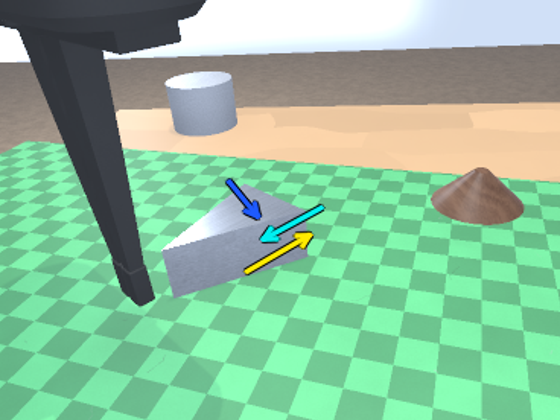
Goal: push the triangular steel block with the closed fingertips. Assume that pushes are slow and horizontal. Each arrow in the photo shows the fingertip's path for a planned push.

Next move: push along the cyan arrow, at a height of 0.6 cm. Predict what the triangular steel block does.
It slides along with almost no turn.
